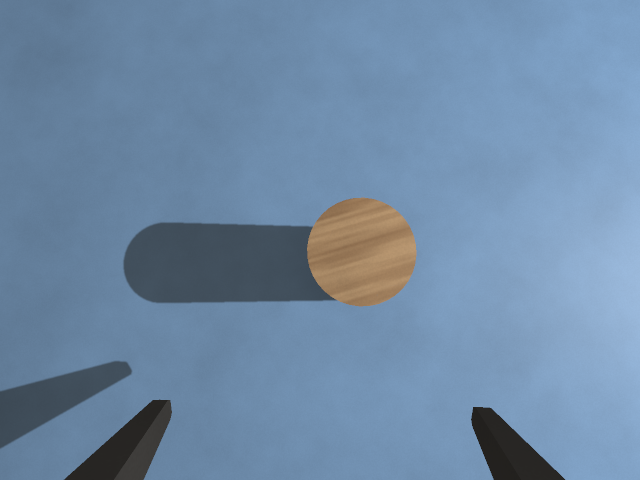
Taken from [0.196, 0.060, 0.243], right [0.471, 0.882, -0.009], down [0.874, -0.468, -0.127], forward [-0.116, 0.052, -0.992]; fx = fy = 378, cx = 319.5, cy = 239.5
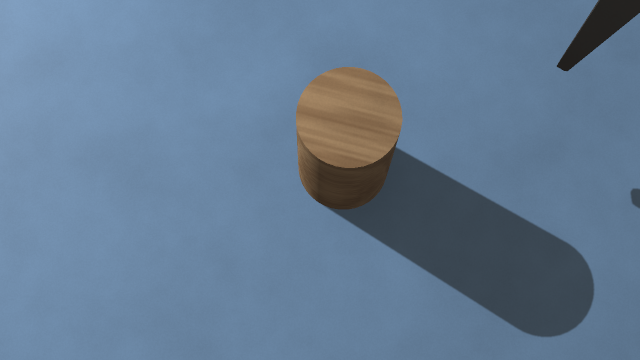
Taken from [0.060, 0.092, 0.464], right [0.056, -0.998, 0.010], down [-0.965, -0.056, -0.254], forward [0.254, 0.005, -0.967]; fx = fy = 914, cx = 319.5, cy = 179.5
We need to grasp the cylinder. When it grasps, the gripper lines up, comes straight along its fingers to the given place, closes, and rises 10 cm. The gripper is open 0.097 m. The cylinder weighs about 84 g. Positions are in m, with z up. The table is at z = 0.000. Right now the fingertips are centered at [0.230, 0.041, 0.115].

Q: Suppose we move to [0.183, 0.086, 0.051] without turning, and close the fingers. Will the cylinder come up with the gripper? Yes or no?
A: Yes

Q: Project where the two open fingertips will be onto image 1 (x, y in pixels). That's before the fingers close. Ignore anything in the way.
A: [260, 239] and [450, 243]
